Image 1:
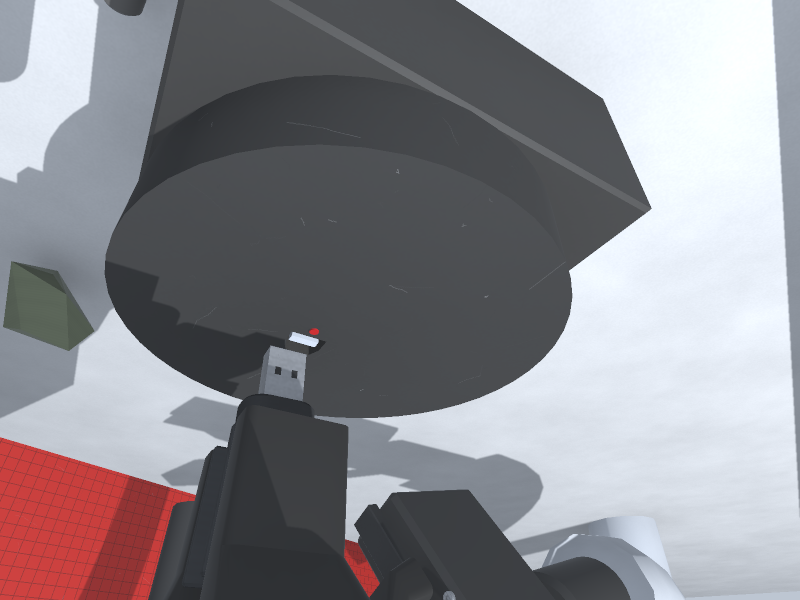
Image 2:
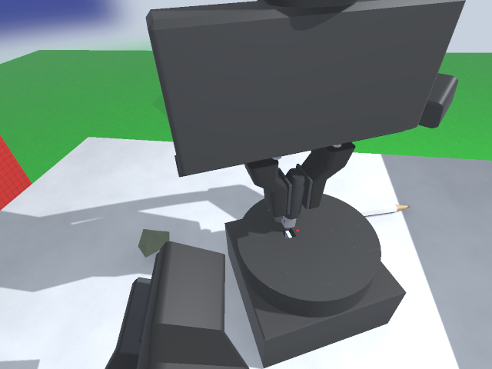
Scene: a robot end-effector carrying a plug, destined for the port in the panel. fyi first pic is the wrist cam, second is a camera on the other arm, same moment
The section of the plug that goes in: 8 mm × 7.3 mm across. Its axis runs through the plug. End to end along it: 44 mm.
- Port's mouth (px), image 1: (302, 344)
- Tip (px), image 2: (287, 223)
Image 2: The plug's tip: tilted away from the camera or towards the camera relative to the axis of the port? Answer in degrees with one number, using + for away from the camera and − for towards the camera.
0
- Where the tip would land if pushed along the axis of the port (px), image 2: (287, 228)
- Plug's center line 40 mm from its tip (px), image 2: (295, 179)
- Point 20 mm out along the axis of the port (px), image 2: (290, 212)
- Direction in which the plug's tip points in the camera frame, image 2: [-0.02, 0.77, 0.64]
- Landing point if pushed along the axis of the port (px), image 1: (286, 338)
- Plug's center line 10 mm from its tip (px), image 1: (278, 398)
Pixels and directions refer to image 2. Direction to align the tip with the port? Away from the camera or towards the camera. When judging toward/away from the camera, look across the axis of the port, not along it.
Towards
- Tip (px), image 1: (282, 357)
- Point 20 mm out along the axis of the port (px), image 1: (291, 428)
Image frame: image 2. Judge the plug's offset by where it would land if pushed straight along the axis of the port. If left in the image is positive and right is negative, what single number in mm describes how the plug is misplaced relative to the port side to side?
+1.4 mm
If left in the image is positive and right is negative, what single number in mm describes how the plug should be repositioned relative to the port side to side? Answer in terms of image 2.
-1.4 mm
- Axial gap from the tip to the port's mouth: 5.0 mm
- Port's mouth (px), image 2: (288, 233)
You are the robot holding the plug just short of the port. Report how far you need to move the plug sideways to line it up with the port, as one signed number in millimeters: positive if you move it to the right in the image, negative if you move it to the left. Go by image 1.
+3.9 mm
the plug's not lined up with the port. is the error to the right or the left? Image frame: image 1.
to the left
